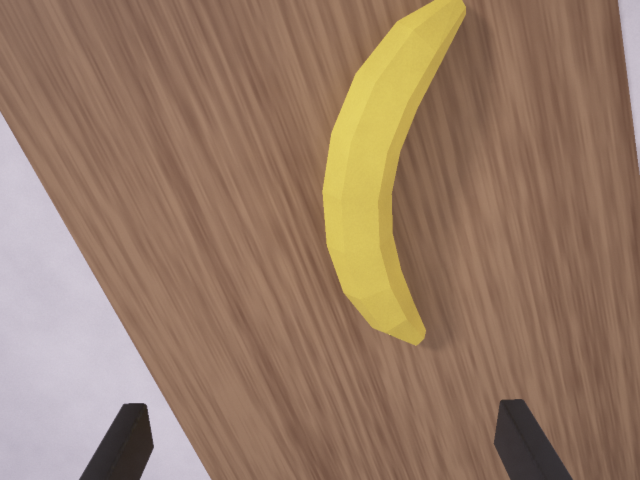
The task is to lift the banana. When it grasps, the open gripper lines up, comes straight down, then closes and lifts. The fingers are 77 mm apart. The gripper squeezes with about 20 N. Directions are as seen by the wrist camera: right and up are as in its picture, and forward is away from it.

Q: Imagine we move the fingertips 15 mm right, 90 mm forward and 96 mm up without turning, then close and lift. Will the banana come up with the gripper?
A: Yes.

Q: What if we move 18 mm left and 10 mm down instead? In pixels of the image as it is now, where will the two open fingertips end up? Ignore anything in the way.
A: [68, 469] and [414, 466]

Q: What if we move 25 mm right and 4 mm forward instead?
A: [264, 420] and [598, 416]
